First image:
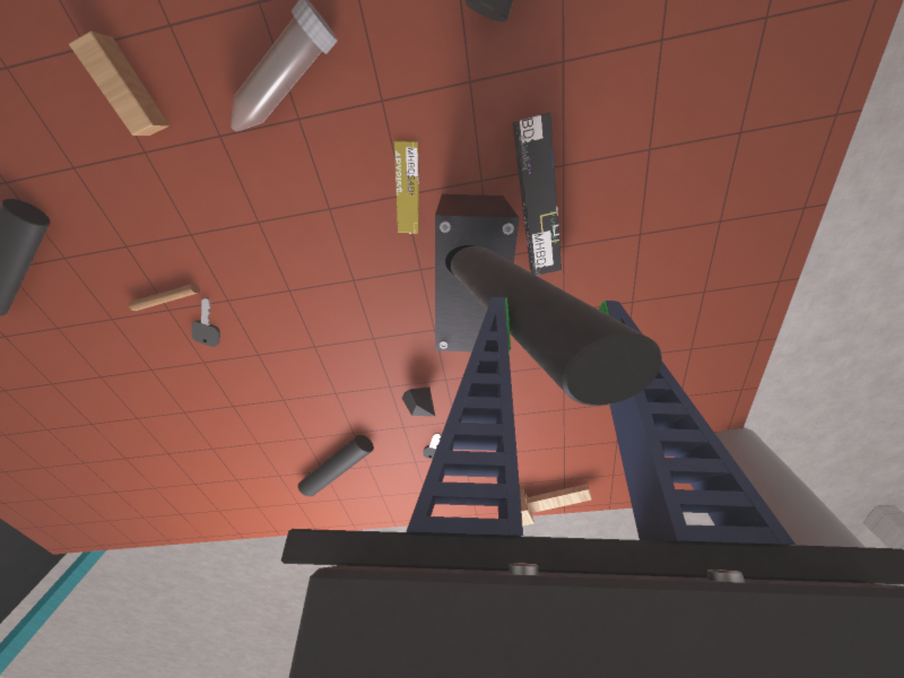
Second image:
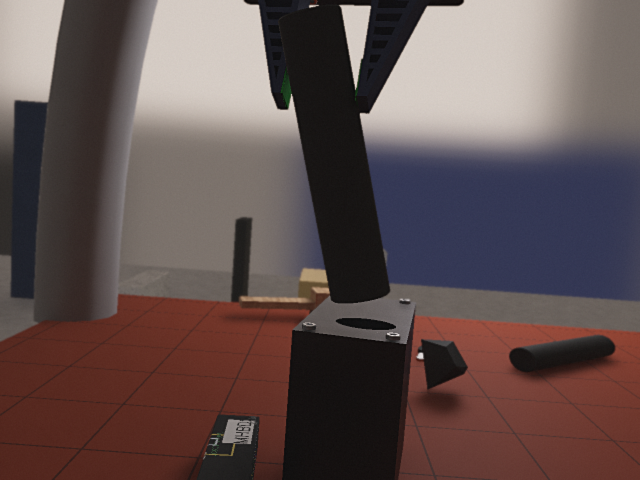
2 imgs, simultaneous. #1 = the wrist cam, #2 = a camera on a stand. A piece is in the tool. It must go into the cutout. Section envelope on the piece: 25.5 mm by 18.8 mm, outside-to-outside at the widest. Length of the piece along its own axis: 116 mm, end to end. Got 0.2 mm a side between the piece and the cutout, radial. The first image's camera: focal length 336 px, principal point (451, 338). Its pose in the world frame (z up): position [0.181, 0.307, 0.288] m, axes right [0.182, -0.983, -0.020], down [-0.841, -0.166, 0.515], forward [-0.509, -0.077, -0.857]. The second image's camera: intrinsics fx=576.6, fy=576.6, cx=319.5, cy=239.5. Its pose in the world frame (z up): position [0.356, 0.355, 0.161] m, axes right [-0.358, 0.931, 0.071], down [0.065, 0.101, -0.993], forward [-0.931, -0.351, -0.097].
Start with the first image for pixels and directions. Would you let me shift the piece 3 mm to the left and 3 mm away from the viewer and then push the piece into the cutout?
Not yet. Swing the piece's back end 14° to the left and 5° away from the viewer, pivoting on its tip. Then make that move, and push it straight in.
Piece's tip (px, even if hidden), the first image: (473, 263)
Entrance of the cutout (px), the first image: (468, 262)
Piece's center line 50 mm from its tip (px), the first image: (508, 290)
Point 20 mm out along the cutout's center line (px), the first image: (468, 274)
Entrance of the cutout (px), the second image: (365, 323)
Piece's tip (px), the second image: (360, 296)
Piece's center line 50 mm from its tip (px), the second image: (339, 179)
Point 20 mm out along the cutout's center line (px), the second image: (369, 277)
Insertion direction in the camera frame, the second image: [-0.07, 0.99, 0.10]
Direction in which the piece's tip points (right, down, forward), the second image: [0.18, 0.97, 0.15]
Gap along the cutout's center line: 12 mm
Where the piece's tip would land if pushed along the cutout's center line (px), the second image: (358, 324)
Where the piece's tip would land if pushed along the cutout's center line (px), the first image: (473, 257)

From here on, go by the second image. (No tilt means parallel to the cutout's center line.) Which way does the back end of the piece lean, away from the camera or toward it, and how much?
Toward the camera, 5 degrees.

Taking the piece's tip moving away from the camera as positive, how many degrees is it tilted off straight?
5°
